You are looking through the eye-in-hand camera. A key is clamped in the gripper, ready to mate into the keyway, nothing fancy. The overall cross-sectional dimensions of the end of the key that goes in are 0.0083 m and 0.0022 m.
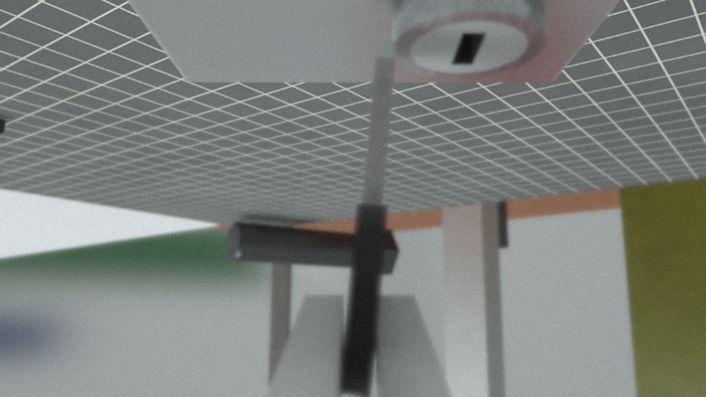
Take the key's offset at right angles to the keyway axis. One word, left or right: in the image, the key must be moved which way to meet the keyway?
right
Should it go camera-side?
No.
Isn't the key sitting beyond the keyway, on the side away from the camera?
No
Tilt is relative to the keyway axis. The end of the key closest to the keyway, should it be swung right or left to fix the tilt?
It should be swung left.
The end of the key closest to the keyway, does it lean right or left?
It leans right.
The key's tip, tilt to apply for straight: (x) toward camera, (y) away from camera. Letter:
y
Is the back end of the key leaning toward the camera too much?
No
